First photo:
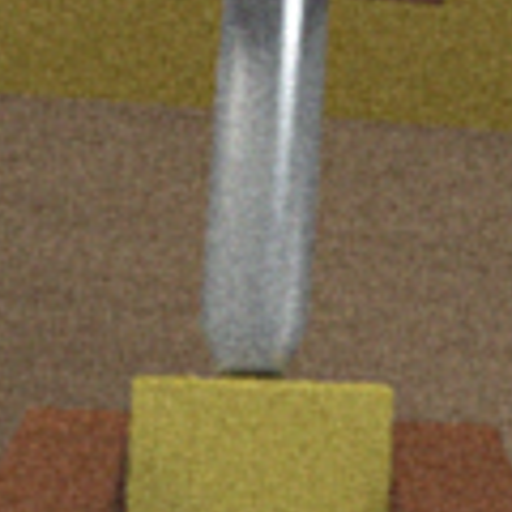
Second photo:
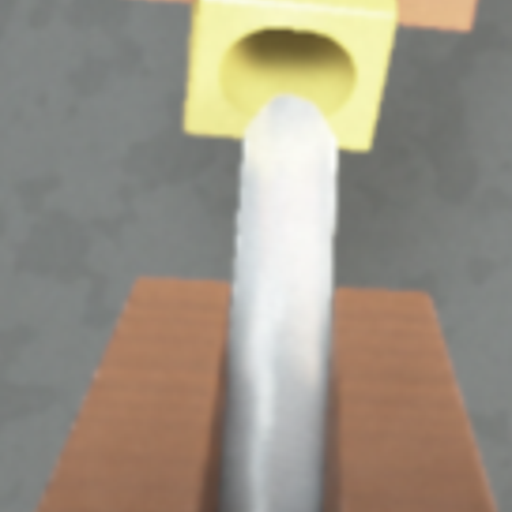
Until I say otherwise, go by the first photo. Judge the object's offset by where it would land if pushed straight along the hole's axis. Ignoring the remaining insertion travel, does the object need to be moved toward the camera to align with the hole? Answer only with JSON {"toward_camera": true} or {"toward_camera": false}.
{"toward_camera": true}
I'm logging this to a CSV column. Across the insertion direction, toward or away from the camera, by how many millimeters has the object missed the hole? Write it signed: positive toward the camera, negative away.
-3.8
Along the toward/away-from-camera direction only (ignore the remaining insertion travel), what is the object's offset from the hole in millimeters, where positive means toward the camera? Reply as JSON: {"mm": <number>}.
{"mm": -3.8}
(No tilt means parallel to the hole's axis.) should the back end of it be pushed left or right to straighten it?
left
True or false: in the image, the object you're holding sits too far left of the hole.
True
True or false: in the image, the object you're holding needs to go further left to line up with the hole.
False
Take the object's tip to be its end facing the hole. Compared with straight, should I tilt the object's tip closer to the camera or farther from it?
Farther from the camera.
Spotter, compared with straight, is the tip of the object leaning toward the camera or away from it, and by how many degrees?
Toward the camera, 11°
